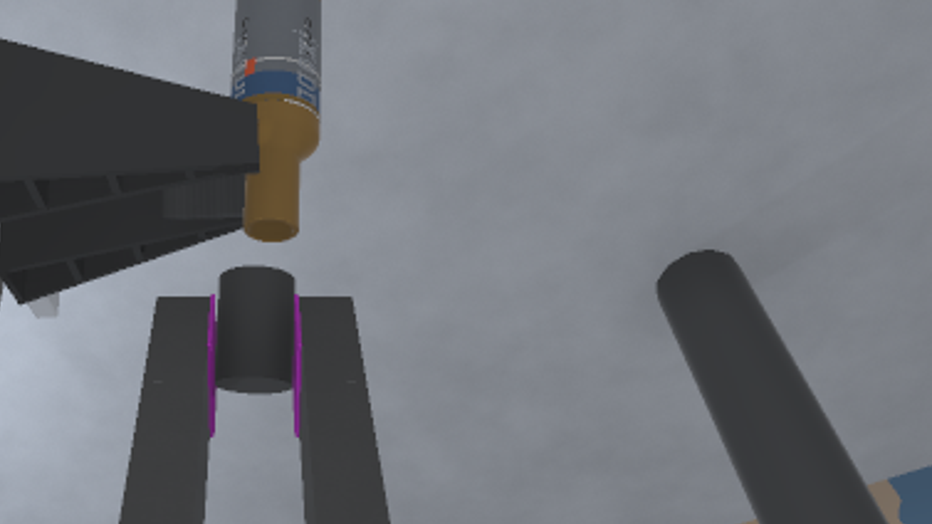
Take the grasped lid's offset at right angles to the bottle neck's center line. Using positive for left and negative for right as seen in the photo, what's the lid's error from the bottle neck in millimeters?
+2.2 mm
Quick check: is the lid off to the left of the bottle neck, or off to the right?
It's off to the left.
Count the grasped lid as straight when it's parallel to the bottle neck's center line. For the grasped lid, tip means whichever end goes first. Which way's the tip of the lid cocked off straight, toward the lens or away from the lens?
Toward
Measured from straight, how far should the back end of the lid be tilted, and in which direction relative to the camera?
5°, toward the camera
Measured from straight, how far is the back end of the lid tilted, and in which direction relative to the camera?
5°, away from the camera
